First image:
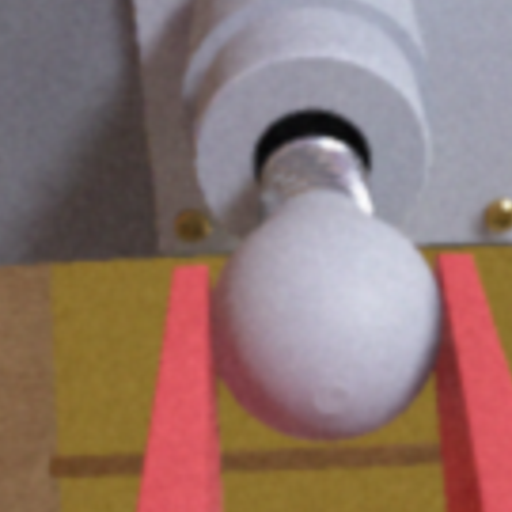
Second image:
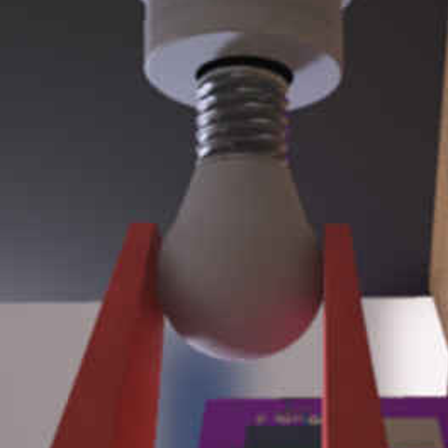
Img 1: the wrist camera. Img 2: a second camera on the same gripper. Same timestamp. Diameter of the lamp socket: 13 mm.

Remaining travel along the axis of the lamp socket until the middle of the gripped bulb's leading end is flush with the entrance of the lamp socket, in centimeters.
0.2 cm
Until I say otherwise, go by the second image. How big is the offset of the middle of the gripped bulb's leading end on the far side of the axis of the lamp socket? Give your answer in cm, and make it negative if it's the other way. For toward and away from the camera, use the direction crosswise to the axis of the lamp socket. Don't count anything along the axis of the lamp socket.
-0.2
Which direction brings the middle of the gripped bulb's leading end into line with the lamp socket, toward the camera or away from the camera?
away
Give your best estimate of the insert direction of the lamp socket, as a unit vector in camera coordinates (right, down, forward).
[-0.01, -0.99, 0.14]
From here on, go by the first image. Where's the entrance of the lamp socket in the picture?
(312, 162)
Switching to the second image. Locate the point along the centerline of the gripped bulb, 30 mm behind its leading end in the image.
(241, 314)
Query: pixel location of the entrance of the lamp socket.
(245, 77)
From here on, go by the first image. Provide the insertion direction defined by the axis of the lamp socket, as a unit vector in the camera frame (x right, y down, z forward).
[-0.03, -0.63, 0.78]
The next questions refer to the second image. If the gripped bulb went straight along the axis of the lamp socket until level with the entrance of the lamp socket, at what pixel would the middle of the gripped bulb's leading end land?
(243, 71)
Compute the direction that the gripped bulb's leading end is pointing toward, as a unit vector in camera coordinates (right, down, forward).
[0.00, -0.99, 0.14]
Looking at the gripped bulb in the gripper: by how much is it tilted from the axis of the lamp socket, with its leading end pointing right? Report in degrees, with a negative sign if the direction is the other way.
+1
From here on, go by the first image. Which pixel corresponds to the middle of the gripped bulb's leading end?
(313, 184)
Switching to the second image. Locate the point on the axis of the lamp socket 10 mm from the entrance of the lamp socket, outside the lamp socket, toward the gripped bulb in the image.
(245, 150)
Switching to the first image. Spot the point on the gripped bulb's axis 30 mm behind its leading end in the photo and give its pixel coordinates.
(327, 356)
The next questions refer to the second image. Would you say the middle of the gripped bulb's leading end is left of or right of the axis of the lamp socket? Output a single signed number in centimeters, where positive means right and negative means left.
0.0
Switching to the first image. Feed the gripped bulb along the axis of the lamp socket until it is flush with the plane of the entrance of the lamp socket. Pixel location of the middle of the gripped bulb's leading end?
(312, 176)
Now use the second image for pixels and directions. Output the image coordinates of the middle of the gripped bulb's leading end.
(243, 84)
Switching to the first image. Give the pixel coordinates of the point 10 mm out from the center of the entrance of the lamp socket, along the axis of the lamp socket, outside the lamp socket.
(314, 209)
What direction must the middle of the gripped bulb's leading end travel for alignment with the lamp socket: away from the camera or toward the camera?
toward
